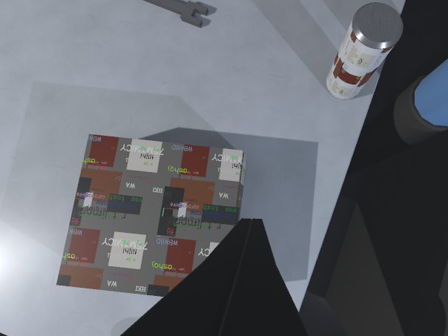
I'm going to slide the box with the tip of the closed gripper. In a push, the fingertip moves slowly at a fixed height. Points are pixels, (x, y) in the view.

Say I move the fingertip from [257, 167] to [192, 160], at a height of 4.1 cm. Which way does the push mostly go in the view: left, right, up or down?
left

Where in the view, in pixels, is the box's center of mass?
[163, 214]

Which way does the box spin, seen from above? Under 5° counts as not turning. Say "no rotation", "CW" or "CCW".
CCW
